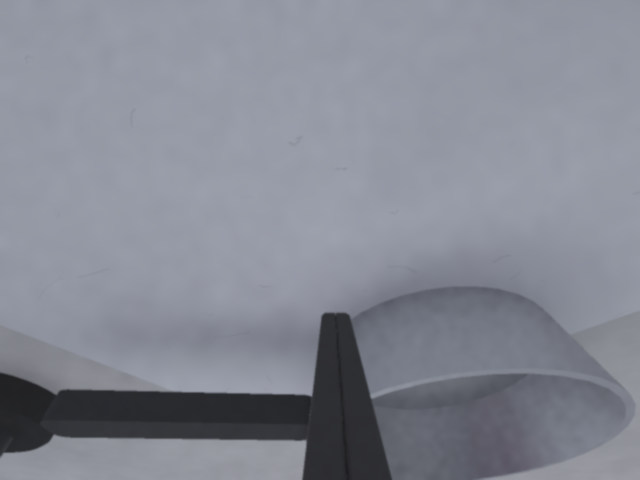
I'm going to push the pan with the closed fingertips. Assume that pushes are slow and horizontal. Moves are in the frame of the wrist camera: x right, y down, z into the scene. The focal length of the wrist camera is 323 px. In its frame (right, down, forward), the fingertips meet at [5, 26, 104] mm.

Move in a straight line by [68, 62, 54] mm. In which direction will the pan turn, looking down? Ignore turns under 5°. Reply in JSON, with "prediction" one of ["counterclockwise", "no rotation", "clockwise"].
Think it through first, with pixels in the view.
The push goes from [334, 321] to [468, 419].
In the view, it goes mostly right.
The center of mass is at [425, 384]. Projected to the push's height, it's at [436, 430].
The push's line passes above the center of mass.
Pushing right, above the center of mass, turns it clockwise.
Answer: {"prediction": "clockwise"}

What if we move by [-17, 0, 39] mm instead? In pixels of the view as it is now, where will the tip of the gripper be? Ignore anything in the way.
[293, 299]

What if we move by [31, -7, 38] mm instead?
[401, 284]

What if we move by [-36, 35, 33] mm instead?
[245, 383]

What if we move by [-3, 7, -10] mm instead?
[327, 354]
